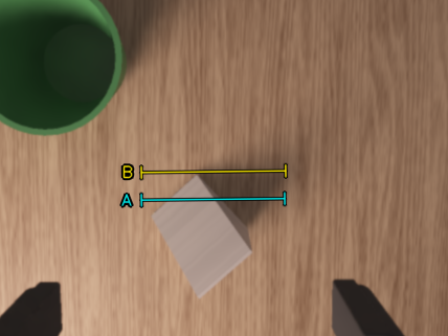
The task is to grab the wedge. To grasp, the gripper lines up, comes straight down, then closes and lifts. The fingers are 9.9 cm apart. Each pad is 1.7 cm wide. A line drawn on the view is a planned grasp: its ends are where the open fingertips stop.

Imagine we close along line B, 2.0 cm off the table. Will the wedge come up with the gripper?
No.
